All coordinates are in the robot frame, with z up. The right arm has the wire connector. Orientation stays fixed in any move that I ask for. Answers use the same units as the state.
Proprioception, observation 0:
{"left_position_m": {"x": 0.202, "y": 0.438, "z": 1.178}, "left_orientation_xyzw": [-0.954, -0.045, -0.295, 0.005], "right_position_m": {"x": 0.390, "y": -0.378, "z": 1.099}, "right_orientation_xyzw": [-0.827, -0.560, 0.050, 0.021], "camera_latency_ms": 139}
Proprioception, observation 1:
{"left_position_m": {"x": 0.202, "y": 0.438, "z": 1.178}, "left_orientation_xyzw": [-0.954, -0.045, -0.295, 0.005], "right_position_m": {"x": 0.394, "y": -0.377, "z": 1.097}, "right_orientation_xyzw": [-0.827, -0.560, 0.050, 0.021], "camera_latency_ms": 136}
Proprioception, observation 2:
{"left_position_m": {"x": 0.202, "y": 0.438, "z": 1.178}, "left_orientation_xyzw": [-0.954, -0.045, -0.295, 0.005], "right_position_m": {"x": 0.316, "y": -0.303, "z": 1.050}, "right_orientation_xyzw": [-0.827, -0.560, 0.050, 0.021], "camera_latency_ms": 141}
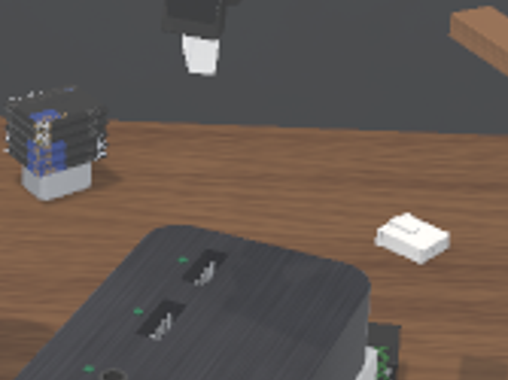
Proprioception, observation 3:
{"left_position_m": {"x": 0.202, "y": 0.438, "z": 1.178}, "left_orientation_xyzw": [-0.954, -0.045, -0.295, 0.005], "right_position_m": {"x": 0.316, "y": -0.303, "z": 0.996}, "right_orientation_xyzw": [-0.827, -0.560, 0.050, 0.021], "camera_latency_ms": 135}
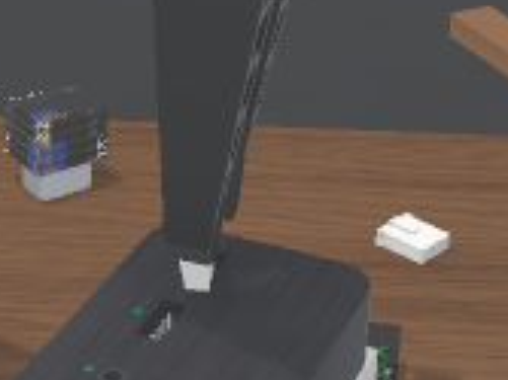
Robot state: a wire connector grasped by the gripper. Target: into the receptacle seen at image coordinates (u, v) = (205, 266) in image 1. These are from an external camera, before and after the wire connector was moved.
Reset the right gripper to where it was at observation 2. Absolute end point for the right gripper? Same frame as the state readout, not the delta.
{"x": 0.316, "y": -0.303, "z": 1.050}
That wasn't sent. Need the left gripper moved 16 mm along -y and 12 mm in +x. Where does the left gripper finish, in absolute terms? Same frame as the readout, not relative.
{"x": 0.214, "y": 0.422, "z": 1.178}
